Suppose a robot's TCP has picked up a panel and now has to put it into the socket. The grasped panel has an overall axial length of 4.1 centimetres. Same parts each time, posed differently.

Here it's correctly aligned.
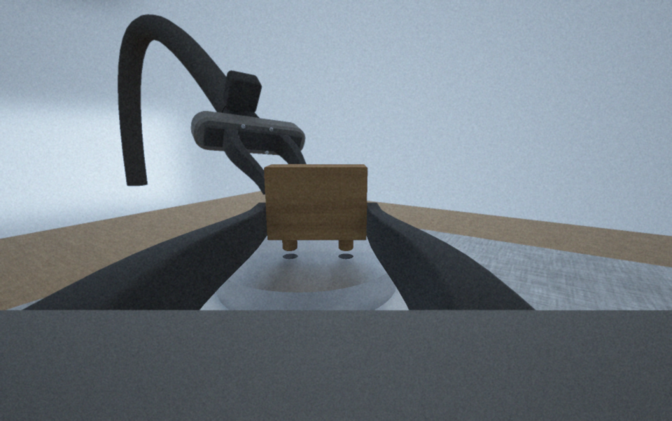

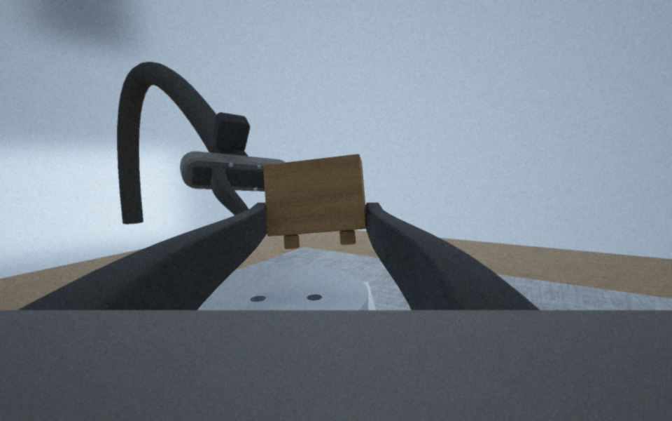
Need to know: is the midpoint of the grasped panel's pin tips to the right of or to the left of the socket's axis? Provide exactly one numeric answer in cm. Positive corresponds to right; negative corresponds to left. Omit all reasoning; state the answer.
+1.70

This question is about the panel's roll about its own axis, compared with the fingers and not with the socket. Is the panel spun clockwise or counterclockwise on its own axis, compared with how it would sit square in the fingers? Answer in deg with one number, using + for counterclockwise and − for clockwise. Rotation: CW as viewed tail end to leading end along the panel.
-9

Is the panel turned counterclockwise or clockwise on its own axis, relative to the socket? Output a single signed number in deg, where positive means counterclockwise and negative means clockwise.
-9
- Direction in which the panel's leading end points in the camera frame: [0.08, 0.99, -0.08]

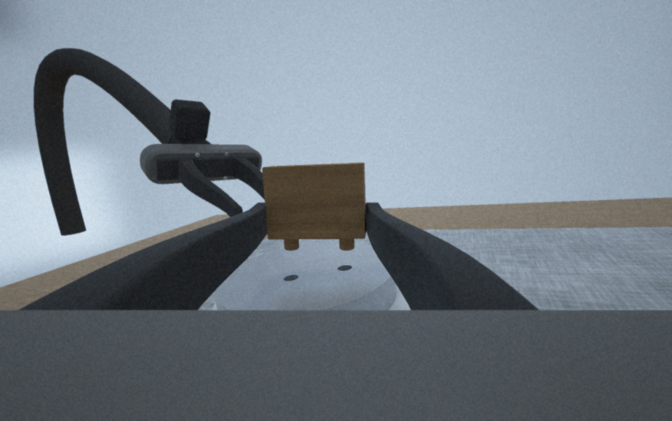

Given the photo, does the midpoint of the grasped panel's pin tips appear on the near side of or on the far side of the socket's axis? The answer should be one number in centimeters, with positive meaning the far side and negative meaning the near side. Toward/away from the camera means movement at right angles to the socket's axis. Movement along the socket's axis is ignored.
-0.22

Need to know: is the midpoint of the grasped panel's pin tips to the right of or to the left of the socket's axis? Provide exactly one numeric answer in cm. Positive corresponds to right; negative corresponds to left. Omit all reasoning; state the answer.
+0.21

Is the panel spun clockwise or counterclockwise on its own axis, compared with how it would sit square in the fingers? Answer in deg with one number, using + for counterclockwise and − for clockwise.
-8

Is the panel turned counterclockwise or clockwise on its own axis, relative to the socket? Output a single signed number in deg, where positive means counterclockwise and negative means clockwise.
-18
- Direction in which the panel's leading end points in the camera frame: [0.04, 0.98, 0.17]

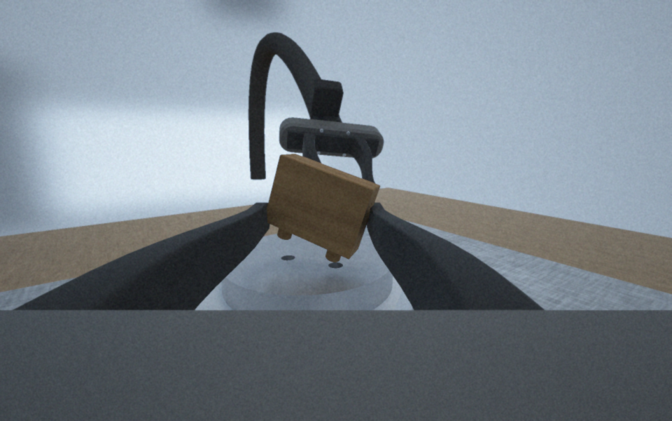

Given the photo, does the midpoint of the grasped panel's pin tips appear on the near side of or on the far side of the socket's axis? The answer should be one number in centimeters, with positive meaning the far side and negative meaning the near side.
-0.55

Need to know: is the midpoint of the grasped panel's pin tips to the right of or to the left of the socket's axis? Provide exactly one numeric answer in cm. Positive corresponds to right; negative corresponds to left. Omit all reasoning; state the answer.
-0.17

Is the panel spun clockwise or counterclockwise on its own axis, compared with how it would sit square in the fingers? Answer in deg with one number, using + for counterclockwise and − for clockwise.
-21

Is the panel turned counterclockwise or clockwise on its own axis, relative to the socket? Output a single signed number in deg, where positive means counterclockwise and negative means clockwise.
+2
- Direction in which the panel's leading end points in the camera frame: [-0.29, 0.91, 0.30]

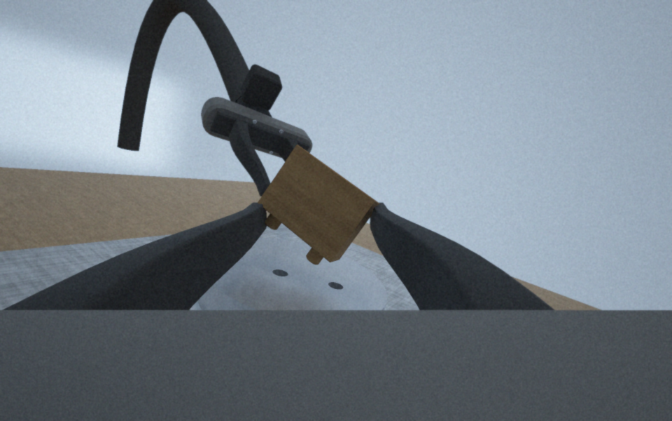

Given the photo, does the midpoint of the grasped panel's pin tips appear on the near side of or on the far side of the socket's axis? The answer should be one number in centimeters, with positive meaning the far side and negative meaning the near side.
+0.48

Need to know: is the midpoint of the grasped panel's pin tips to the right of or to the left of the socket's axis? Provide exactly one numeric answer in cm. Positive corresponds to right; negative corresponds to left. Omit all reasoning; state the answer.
-1.23

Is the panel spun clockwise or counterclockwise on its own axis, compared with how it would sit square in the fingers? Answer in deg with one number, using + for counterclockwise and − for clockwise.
-19

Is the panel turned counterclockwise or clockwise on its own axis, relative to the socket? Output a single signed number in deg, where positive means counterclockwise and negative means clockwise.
-21
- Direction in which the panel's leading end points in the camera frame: [-0.58, 0.81, 0.11]

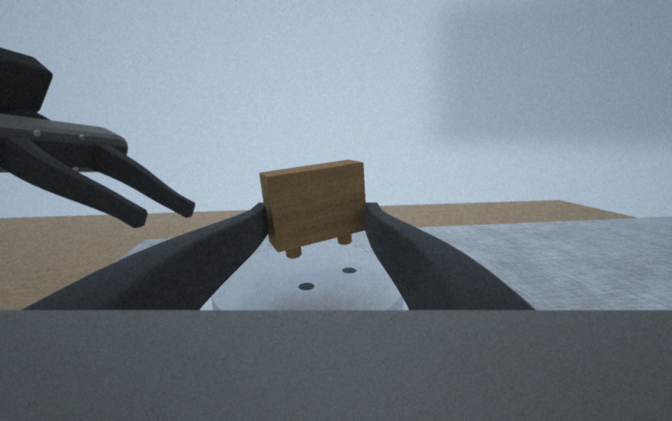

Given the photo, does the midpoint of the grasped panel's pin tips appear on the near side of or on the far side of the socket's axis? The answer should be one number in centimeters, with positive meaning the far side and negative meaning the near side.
+0.49

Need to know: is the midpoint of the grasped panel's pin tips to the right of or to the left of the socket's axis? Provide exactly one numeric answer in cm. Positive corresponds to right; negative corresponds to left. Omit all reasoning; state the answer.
-0.41

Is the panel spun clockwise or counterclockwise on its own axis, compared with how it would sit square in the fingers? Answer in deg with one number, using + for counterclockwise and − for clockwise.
+26

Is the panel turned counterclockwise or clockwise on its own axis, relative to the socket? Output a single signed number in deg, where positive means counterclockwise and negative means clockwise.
-16
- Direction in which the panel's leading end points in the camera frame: [0.08, 0.96, 0.28]

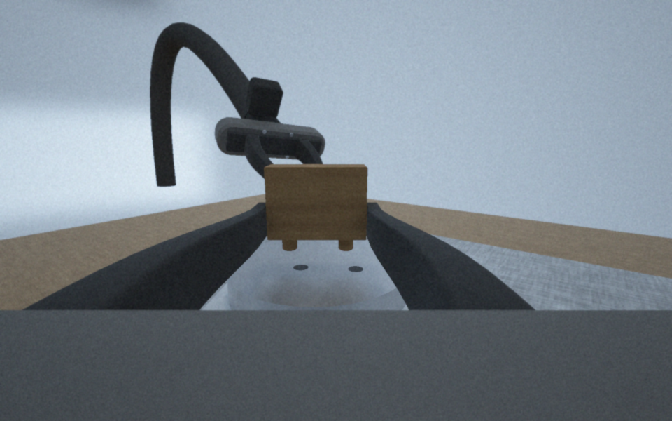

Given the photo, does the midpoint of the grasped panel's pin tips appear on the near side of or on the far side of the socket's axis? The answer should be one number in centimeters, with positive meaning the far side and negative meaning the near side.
+0.04

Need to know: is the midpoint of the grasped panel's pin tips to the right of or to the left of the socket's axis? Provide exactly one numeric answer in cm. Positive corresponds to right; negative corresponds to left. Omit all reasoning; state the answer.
-0.50

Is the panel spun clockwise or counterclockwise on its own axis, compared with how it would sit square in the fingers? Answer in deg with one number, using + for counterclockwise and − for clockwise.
0

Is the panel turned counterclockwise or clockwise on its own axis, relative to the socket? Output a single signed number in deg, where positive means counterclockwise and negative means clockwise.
+4
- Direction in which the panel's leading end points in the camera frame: [0.00, 0.98, 0.22]

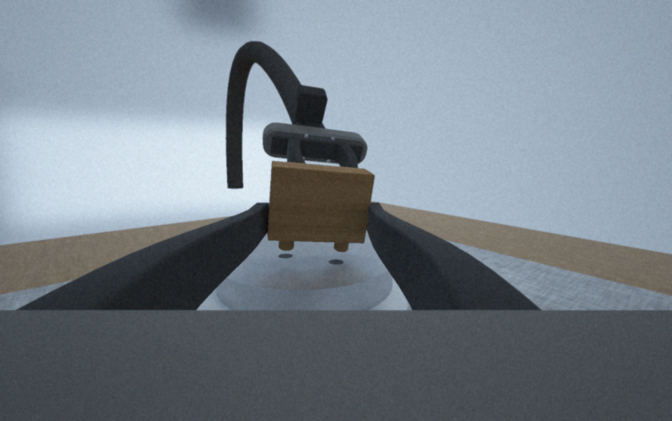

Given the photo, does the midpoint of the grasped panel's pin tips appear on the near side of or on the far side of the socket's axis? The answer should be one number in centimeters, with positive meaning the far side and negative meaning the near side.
-0.20

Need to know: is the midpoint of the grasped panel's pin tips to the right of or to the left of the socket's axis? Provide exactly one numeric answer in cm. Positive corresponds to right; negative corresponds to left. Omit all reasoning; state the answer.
+0.19

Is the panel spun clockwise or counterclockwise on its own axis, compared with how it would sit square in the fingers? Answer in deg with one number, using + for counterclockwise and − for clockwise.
+12

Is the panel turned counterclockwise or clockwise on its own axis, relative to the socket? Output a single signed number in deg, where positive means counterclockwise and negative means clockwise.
+30
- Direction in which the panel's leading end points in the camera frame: [-0.12, 0.95, 0.29]
